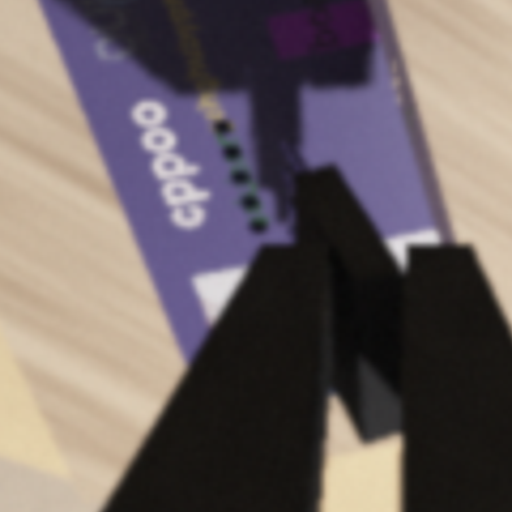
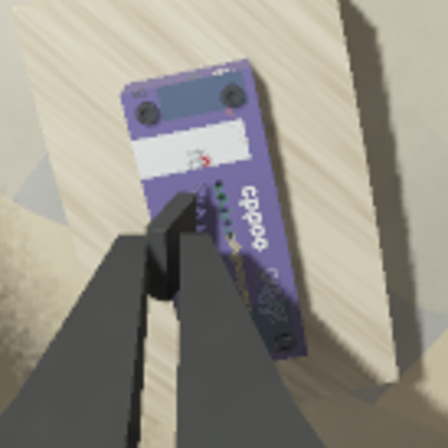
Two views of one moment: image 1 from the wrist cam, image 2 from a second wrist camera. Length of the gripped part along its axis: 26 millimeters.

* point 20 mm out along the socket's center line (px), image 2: x=225, y=245
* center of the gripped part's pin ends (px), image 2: x=203, y=210
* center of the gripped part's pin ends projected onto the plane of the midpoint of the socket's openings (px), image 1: x=291, y=184
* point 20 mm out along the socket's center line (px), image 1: x=228, y=325
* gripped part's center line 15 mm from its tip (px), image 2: x=177, y=241
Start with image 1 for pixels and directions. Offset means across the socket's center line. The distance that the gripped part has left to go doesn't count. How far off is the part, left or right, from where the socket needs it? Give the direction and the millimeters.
5.3 mm right
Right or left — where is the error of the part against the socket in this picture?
Right
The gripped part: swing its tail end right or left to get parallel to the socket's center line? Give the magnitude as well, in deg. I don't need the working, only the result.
20 degrees left
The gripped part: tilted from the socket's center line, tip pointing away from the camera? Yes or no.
yes
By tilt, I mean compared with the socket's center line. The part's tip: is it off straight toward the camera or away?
Away, by 10°.
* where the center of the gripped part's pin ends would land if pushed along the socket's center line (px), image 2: x=203, y=206
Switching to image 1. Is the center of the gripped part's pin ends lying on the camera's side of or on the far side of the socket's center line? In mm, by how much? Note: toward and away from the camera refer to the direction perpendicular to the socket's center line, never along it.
0.6 mm to the far side
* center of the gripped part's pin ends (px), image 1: x=290, y=201
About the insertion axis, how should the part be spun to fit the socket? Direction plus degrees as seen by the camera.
CCW 13°
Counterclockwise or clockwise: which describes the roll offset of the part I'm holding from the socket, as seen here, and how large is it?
Clockwise, 13°.
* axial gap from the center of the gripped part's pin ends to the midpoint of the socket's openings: 2.5 mm
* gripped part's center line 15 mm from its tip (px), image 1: x=340, y=286
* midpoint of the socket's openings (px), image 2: x=225, y=211
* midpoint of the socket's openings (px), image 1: x=240, y=178
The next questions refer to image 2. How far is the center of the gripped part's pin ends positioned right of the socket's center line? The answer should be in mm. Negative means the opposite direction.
-5.3
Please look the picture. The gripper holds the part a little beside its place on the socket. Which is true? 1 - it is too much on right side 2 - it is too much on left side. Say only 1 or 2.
2
